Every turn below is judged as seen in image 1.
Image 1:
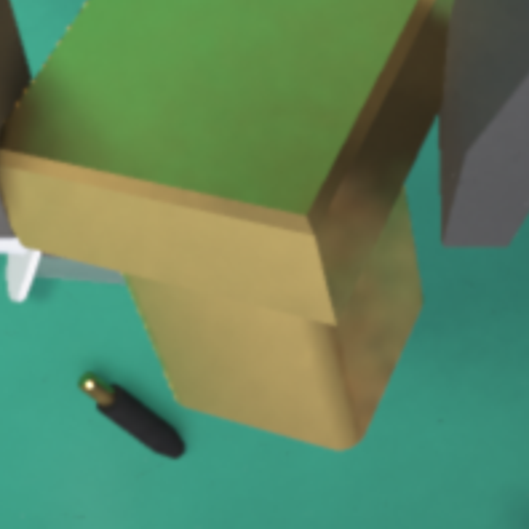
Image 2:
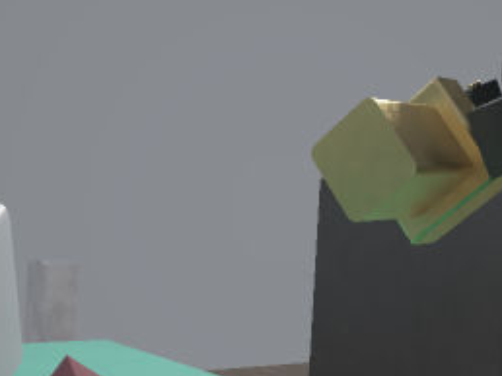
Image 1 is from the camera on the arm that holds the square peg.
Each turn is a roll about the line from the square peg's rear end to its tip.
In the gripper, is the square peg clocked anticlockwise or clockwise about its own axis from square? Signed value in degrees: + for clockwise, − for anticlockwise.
23
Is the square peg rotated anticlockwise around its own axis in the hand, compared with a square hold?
No
